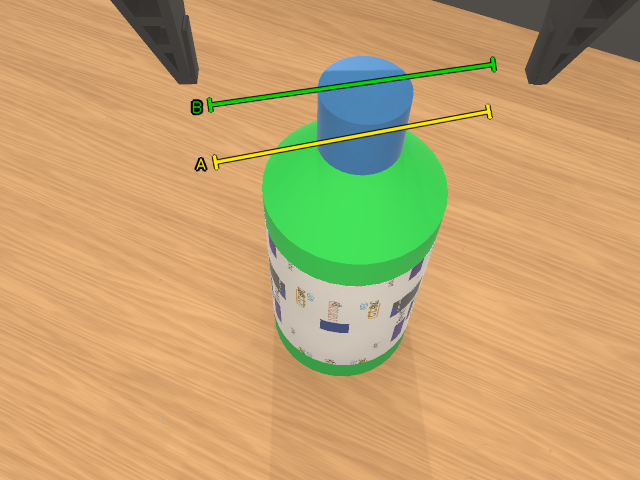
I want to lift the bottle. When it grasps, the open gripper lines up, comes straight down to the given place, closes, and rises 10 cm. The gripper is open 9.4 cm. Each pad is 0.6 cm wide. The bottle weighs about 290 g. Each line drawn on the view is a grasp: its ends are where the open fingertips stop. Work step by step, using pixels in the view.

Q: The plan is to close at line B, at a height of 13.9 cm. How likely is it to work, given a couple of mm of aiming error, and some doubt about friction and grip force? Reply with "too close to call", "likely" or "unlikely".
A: Open fingertips: [210, 105] and [493, 64]
Way in: clear.
The fingers overlap it by 1.3 cm from their tips.
They meet a corner or a slope.
That's too steep for friction to hold.
Answer: unlikely
